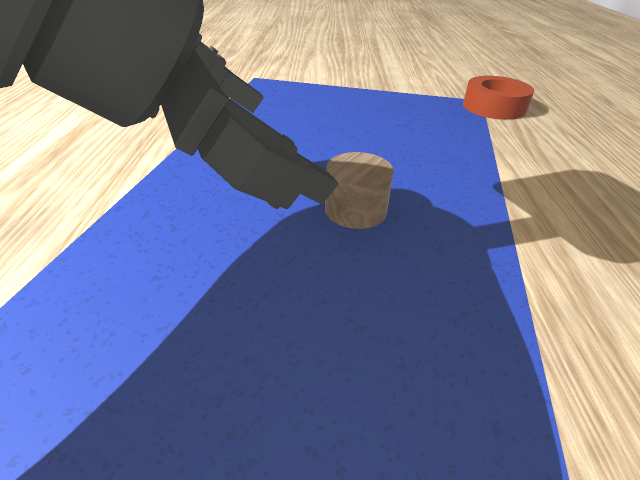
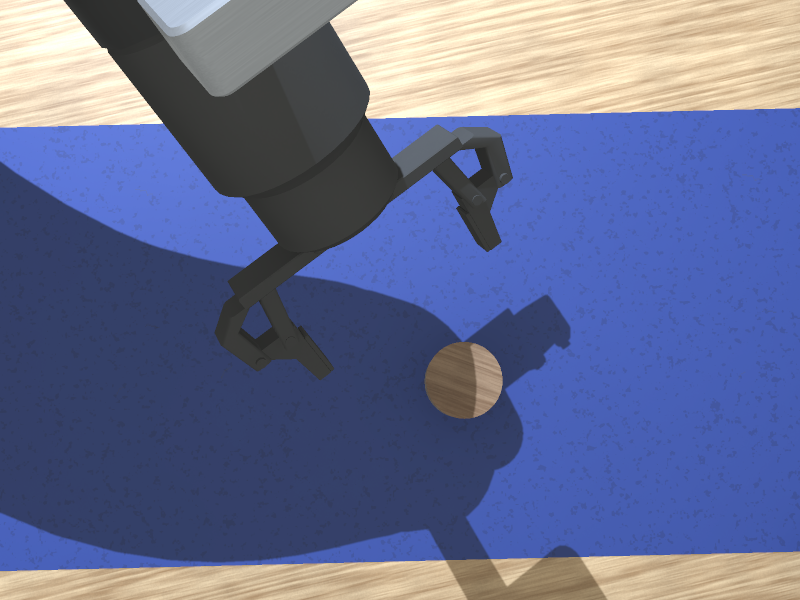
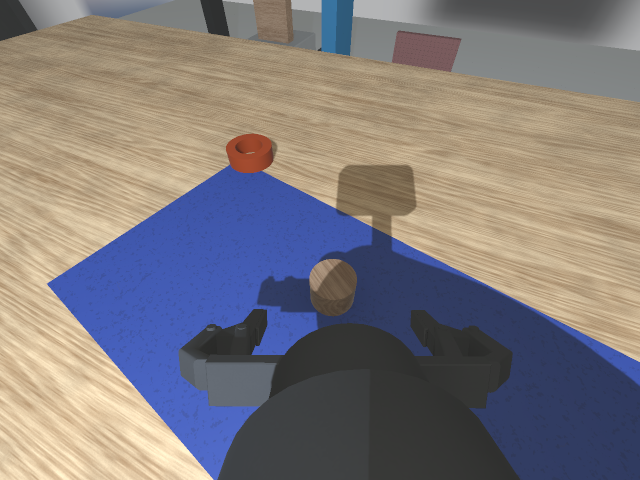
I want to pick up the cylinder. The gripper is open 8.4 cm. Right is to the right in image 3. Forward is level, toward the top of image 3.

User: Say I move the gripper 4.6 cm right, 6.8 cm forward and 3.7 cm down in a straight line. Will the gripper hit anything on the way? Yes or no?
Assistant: Yes
